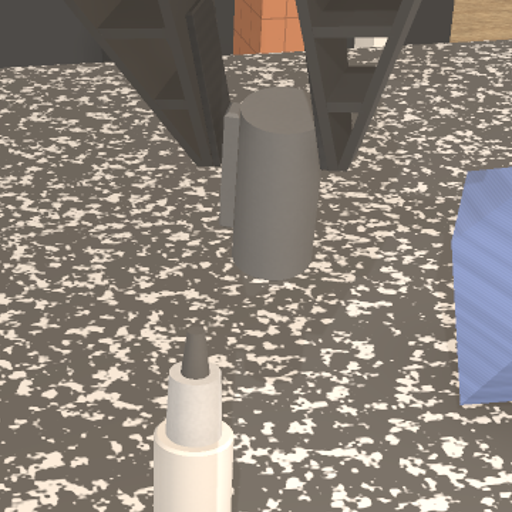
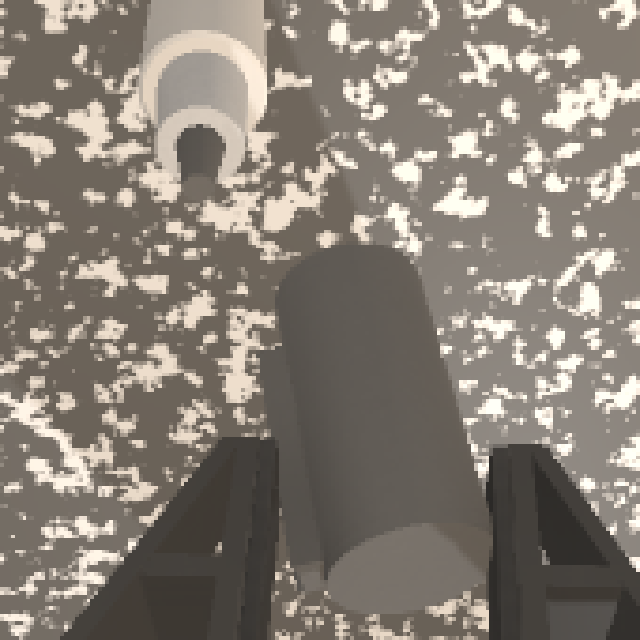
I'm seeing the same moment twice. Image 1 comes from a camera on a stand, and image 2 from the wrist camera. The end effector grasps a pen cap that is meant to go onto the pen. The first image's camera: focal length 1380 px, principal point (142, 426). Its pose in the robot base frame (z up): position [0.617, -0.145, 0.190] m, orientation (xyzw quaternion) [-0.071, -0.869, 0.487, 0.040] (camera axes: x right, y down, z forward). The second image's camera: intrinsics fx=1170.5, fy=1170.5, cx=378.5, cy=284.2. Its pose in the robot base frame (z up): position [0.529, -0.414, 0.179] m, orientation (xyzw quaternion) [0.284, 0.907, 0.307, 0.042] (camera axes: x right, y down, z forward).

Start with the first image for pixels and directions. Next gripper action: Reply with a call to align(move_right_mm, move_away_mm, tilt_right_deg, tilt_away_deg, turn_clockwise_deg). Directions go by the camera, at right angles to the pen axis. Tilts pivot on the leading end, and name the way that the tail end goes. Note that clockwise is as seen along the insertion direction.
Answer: align(-12.9, 6.1, -1, 13, 0)
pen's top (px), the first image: (196, 330)
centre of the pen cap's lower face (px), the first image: (271, 256)
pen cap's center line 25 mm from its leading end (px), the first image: (282, 132)
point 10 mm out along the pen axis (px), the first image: (197, 281)
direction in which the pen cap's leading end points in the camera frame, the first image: [0.00, 0.71, 0.71]
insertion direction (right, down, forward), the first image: [0.00, 0.85, 0.52]
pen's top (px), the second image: (198, 187)
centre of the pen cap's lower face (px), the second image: (347, 292)
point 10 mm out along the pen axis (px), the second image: (195, 240)
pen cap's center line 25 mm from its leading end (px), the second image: (402, 524)
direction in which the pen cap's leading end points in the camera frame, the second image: [-0.19, -0.73, 0.65]
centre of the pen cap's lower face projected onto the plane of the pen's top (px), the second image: (334, 192)
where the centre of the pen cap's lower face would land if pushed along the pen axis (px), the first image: (266, 348)
